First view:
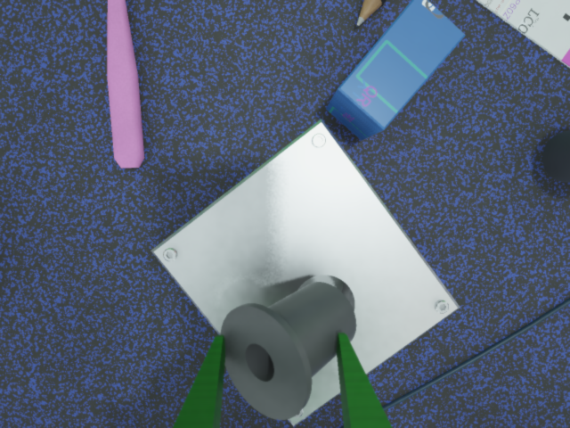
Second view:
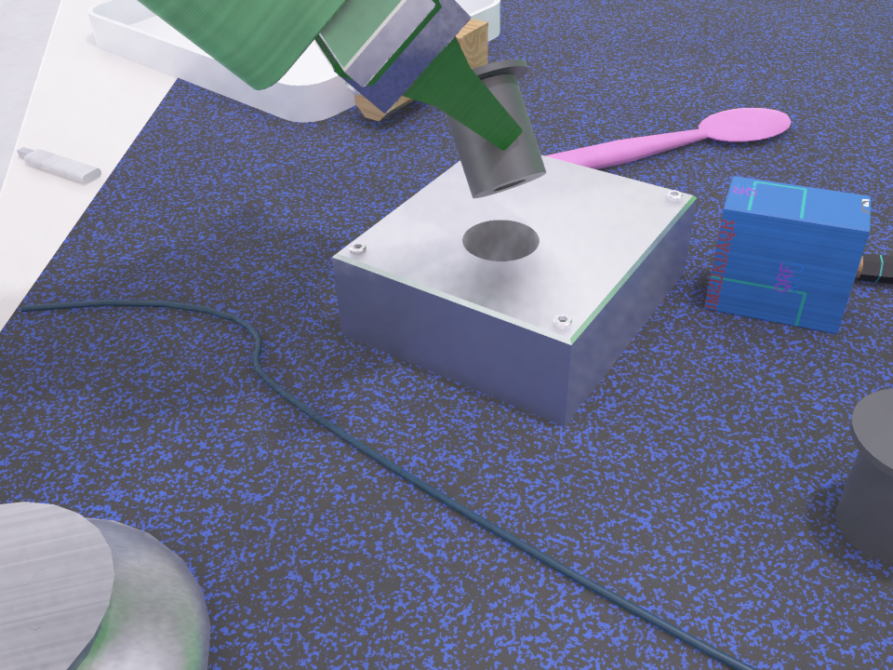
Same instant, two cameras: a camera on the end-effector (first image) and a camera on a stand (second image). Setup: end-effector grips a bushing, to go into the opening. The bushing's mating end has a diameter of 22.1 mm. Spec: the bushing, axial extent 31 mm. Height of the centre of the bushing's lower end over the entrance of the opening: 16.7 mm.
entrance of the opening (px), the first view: (324, 305)
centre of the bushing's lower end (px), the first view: (325, 315)
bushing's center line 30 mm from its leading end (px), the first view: (261, 360)
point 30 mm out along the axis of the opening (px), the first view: (335, 343)
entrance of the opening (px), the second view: (500, 239)
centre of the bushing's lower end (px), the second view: (509, 185)
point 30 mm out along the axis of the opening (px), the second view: (502, 146)
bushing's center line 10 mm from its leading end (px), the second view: (498, 151)
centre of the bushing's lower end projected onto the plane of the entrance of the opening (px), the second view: (508, 235)
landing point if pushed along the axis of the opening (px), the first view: (320, 297)
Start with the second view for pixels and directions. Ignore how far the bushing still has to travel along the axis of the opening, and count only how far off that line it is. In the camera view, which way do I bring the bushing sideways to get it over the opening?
To the left
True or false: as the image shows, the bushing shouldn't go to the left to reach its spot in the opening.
False
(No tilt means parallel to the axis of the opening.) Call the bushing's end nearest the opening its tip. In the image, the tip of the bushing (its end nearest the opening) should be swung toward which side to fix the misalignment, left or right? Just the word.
left
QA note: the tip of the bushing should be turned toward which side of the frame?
Left
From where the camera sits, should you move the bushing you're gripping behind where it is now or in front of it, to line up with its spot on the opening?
In front
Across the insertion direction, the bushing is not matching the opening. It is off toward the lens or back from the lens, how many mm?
Back from the lens, 2.4 mm.
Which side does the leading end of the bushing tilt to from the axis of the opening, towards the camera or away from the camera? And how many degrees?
towards, 35°
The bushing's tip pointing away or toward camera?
toward
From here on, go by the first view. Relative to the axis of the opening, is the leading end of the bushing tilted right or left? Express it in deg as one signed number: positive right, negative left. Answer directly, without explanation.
39
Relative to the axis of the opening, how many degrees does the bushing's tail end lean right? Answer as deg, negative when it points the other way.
-39
